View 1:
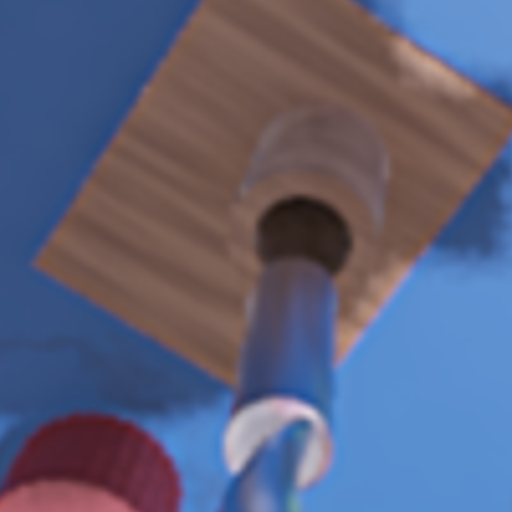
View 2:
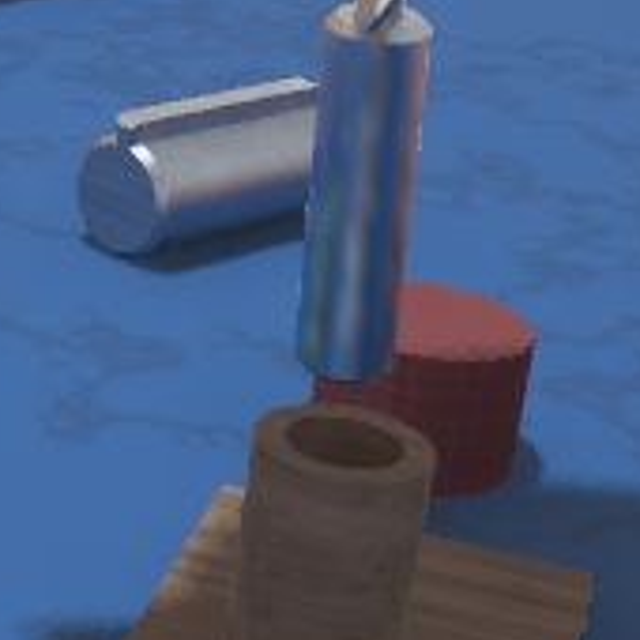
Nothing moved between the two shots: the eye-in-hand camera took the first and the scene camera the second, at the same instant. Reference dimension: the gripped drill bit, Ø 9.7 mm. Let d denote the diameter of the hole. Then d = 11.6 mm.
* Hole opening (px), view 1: (302, 241)
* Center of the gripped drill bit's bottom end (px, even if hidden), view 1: (294, 294)
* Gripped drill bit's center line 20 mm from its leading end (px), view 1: (286, 374)
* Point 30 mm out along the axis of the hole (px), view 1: (269, 370)
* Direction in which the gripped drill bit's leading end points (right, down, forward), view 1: [0.00, -0.31, 0.95]
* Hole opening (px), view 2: (344, 442)
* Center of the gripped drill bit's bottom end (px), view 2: (343, 365)
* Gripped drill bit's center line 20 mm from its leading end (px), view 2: (363, 175)
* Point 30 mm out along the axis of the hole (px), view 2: (390, 146)
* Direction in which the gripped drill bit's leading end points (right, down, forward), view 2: [-0.04, 0.92, 0.38]
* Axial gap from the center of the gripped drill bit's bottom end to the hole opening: 6.4 mm
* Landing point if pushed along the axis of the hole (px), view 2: (334, 425)
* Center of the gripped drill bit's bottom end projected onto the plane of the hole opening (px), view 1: (300, 269)
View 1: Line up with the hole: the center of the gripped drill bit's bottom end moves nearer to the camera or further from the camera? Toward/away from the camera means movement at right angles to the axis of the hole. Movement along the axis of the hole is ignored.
Nearer
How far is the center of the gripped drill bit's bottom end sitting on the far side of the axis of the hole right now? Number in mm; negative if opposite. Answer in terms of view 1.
3.6
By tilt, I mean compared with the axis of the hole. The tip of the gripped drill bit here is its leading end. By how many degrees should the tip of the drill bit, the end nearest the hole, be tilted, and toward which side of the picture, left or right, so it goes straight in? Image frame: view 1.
3.3° to the right
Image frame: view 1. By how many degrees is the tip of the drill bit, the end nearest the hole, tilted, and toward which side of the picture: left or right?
3.3° to the left
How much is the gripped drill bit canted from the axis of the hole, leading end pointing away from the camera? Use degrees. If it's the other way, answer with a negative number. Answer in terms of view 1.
4.0
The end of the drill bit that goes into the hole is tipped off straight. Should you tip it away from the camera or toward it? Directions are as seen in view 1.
toward
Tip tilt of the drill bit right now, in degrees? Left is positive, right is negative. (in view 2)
-2.4°
